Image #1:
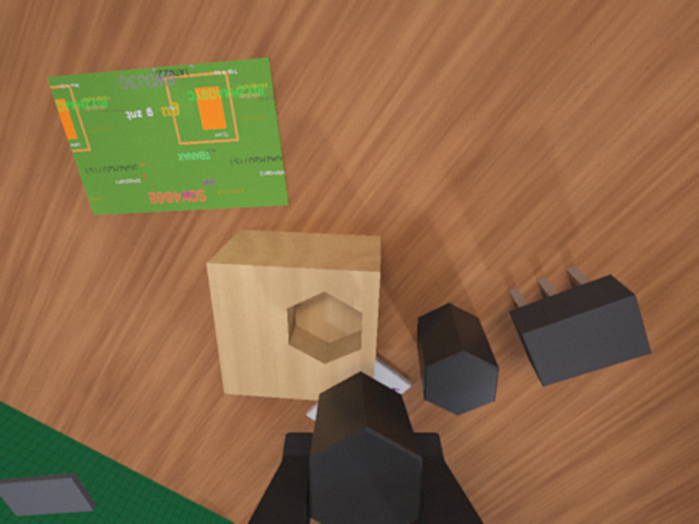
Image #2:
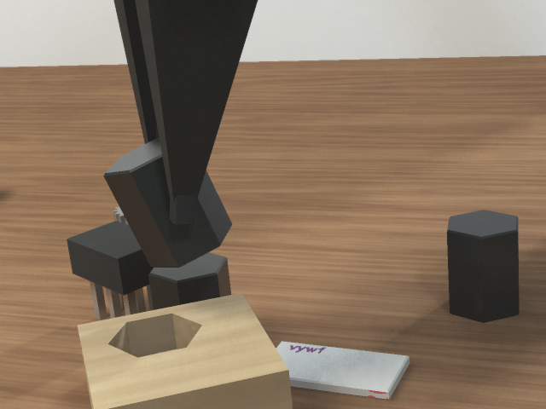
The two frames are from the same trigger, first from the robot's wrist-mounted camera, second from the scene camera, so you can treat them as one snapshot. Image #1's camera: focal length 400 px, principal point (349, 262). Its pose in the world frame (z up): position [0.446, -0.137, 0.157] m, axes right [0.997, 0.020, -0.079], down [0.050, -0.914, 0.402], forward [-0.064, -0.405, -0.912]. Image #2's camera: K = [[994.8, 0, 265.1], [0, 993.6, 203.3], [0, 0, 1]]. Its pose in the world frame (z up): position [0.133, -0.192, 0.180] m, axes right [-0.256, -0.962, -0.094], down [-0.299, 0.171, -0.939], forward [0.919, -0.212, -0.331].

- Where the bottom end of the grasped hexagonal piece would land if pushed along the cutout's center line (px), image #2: (200, 306)
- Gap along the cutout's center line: 22.2 mm
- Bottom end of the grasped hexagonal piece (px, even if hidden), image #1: (359, 415)
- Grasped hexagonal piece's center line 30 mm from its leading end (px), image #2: (153, 169)
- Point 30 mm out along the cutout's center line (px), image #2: (143, 249)
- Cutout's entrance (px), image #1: (324, 329)
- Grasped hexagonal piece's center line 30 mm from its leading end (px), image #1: (364, 473)
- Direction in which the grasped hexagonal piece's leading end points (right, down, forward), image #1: [-0.01, -0.11, 0.99]
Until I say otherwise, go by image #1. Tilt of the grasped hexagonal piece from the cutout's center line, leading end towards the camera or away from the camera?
Away
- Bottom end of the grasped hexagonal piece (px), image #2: (192, 247)
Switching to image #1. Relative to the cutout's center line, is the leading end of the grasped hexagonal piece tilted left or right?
Left
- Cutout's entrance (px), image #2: (155, 334)
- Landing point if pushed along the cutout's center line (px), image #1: (363, 371)
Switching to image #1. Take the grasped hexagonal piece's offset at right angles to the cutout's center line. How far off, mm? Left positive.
-16.5 mm
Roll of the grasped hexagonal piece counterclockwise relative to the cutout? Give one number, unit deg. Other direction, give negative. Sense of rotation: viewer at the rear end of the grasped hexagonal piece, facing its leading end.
1
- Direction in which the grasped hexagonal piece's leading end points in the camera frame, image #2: [0.40, 0.86, 0.30]
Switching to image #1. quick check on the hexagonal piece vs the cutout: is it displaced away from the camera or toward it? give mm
away from the camera, 16.2 mm
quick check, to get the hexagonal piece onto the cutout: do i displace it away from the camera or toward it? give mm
toward the camera, 16.2 mm
